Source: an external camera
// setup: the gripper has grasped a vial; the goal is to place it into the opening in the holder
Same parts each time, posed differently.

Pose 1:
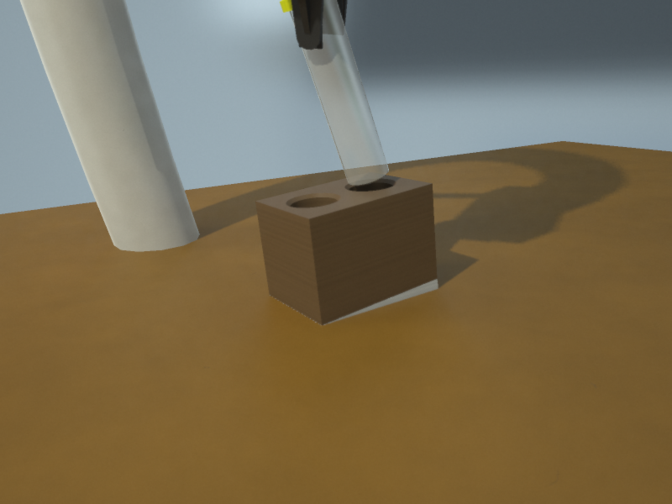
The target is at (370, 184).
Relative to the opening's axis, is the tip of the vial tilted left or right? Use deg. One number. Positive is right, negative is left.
13
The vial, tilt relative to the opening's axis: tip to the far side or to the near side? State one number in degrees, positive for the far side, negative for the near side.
7
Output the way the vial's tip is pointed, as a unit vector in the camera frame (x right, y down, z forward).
[0.31, 0.86, 0.41]

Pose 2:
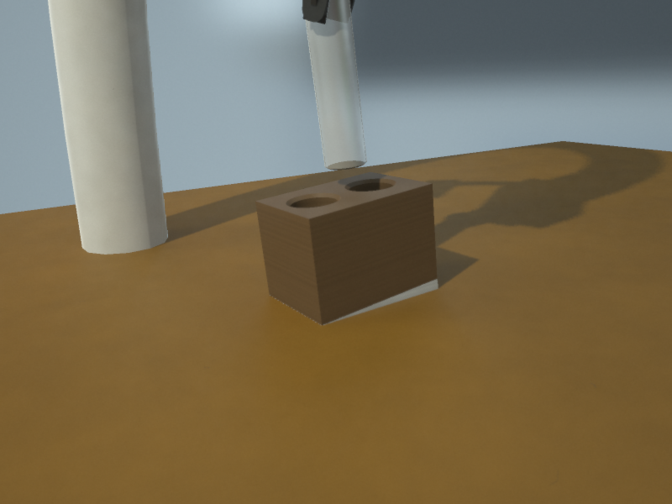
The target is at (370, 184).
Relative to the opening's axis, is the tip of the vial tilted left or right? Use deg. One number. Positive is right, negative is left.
1
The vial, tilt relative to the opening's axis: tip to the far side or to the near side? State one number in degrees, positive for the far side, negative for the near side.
1
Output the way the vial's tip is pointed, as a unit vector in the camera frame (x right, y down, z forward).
[0.12, 0.93, 0.34]

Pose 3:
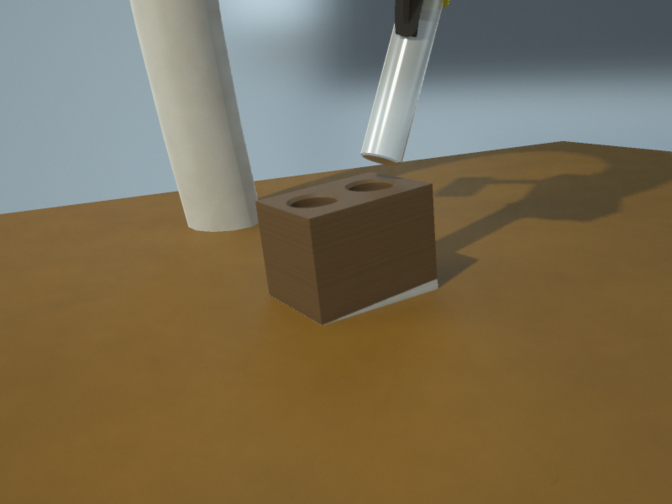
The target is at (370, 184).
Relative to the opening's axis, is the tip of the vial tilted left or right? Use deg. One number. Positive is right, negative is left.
-19
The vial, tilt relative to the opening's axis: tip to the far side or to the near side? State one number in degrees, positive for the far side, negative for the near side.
-21
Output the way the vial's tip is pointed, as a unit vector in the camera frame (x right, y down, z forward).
[-0.25, 0.97, -0.01]

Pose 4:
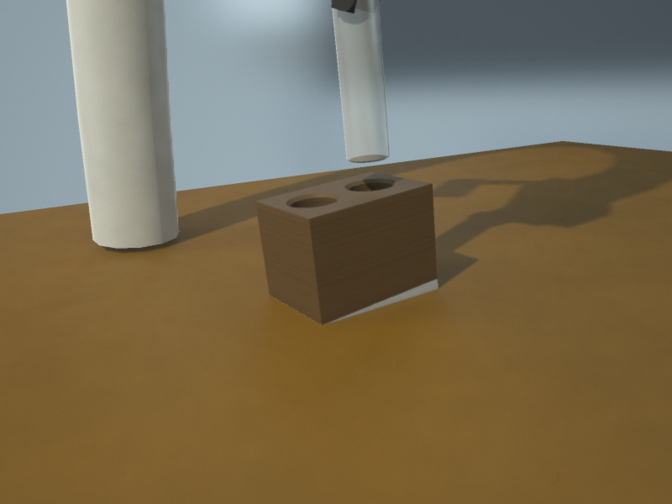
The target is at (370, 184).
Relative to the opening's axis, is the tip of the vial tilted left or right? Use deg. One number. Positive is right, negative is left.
0
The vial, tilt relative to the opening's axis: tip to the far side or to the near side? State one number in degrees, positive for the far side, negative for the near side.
0
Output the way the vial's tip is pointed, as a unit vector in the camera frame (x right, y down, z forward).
[0.10, 0.94, 0.32]
